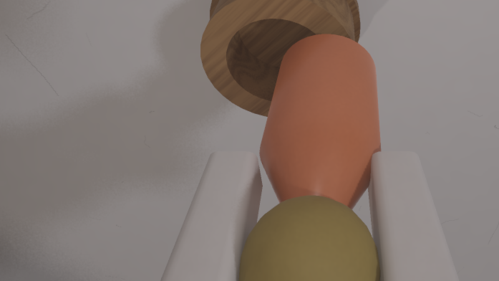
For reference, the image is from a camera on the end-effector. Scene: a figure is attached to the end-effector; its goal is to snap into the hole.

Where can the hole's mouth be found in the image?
(278, 64)
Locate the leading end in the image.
(328, 73)
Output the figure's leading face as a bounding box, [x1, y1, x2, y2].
[282, 34, 374, 106]
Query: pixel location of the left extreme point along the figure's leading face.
(282, 66)
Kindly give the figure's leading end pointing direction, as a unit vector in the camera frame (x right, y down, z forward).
[0.06, -0.63, 0.78]
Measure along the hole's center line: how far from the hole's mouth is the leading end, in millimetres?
3 mm
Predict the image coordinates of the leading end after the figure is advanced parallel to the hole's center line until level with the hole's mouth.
(328, 66)
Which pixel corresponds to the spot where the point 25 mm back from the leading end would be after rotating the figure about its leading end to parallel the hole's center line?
(326, 146)
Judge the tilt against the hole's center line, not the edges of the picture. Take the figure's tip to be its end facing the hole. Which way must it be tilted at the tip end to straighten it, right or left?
left
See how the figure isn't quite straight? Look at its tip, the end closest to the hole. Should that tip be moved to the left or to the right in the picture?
Left
